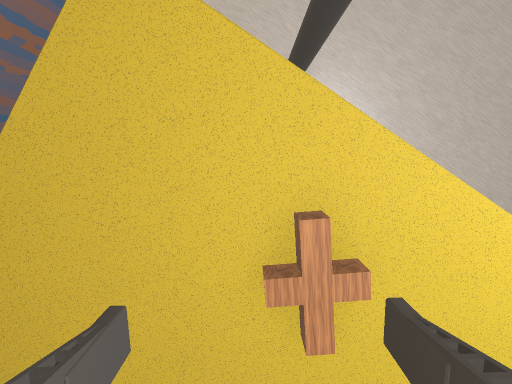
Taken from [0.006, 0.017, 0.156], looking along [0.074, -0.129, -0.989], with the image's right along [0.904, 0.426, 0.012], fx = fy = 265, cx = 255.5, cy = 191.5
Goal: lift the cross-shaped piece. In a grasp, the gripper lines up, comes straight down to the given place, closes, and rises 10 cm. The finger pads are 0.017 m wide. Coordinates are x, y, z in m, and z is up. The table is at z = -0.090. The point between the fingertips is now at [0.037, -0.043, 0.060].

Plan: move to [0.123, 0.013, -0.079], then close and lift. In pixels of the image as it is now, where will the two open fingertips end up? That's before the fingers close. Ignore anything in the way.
[311, 213] and [421, 210]

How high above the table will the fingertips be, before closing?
0.011 m

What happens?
A finger hits the cross-shaped piece on the way in.

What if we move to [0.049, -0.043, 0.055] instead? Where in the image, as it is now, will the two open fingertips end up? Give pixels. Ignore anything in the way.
[162, 331] and [402, 323]

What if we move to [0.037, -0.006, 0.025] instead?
[187, 222] and [386, 217]
